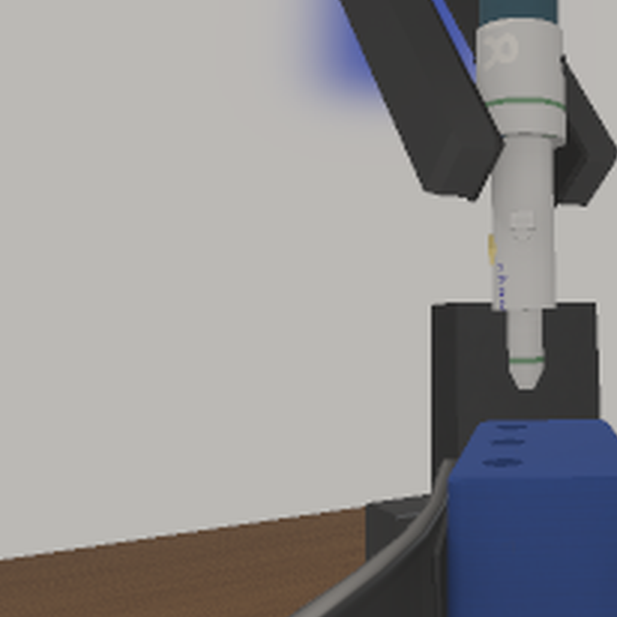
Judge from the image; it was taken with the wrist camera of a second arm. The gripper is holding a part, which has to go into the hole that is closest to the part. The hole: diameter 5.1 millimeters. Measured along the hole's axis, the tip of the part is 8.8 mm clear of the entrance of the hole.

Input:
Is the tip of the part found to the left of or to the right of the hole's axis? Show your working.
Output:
Tip at (526, 388), hole at (502, 462)
Gap along the axis ≈ 8.8 mm
Pushed straight in, it lands at (527, 458)
Its miss has a component of 25.2 px to the right
Scale that way ≈ 7.93 px/mm
Offset = 25.2 / 7.93 = 3.2 mm
Answer: Right
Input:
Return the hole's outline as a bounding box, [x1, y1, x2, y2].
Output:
[482, 458, 522, 466]
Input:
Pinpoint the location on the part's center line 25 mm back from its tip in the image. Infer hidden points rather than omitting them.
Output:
(522, 197)
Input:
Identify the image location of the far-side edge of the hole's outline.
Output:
(502, 458)
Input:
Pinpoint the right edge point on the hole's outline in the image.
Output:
(523, 462)
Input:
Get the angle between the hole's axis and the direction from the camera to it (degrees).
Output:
79
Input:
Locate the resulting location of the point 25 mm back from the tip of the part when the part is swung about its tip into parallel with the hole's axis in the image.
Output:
(522, 197)
